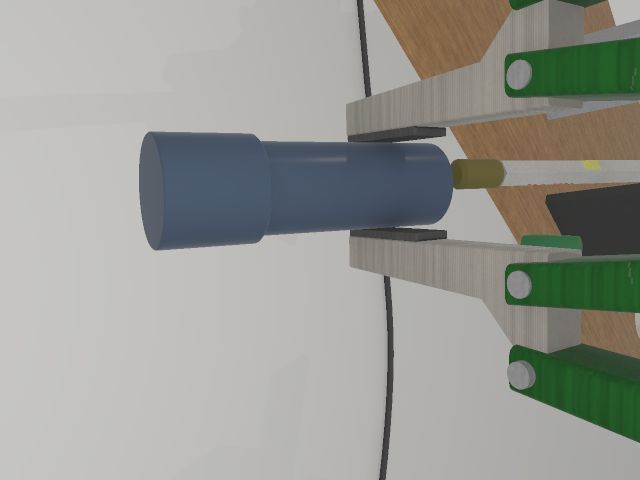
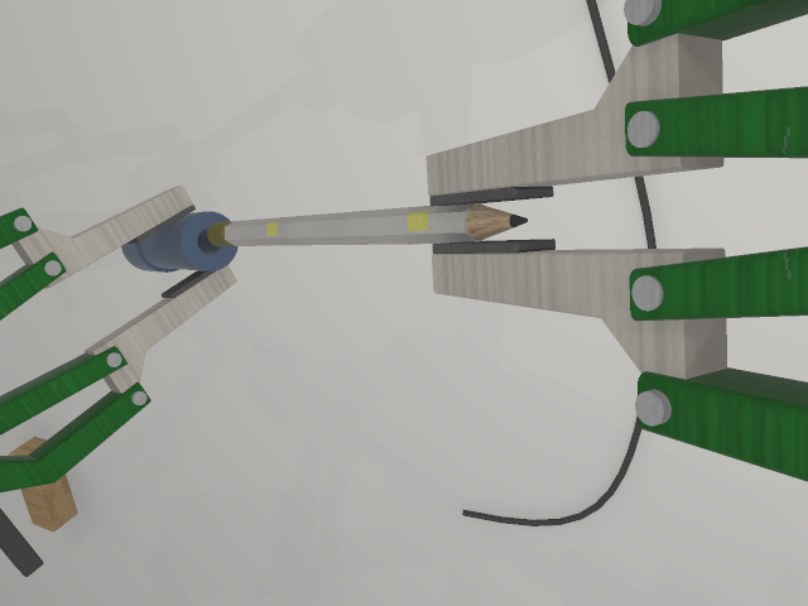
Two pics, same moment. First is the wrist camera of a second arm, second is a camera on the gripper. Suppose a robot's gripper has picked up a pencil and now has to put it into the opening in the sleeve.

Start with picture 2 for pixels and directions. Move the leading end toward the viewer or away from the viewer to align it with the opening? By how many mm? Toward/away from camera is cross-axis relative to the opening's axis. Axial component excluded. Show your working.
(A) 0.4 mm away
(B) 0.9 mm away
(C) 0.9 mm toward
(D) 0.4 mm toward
Picture 2: leading end at (217, 234), opening at (210, 241)
Picture 1: leading end at (454, 174), opening at (426, 184)
Let g be the gap along the axis, d the offset away from picture 2's camera, and s the offset downward in picture 2
s ≈ -2.1 mm
In picture 2 it looks 2.4 mm out along the axis: 0.36 g + 0.93 d + 0.01 s = 2.4
In picture 1 it looks 7.0 mm out along the axis: 0.79 g - 0.54 d + 0.28 s = 7.0
Solving: g = 9.0 mm, d = -0.9 mm
Final answer: B
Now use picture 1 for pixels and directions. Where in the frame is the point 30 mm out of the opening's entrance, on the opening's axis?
(517, 181)
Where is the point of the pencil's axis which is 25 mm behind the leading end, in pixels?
(527, 173)
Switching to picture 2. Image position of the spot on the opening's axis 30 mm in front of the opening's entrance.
(247, 240)
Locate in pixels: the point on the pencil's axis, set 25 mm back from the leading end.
(249, 232)
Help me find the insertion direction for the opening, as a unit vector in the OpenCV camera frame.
[-0.58, -0.05, 0.81]
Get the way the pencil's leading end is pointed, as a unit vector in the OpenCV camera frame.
[-0.58, -0.05, 0.81]
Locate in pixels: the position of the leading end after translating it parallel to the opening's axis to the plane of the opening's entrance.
(207, 234)
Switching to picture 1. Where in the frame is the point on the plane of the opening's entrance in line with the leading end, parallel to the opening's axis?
(425, 174)
